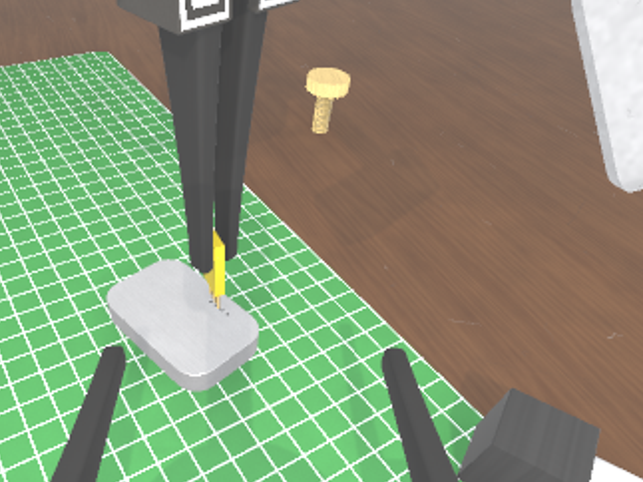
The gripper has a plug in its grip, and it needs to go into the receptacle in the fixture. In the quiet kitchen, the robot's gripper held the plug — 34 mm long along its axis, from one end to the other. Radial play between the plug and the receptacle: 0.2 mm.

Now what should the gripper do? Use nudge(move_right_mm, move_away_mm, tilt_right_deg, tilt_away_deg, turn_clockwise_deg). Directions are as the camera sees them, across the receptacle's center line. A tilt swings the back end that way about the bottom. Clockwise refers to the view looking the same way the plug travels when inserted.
nudge(2.2, -4.1, 1, -2, -22)
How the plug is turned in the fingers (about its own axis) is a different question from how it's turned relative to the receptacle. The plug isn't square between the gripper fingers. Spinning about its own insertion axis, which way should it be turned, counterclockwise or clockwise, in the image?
counterclockwise
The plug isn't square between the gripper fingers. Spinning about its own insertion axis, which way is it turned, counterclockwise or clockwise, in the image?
clockwise
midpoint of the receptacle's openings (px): x=219, y=307
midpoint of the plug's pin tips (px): x=214, y=300
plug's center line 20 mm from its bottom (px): x=213, y=264
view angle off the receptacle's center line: 44°
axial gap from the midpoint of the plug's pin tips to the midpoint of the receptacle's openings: 0.6 mm
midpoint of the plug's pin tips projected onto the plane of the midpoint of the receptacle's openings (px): x=214, y=300
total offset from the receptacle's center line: 4.7 mm
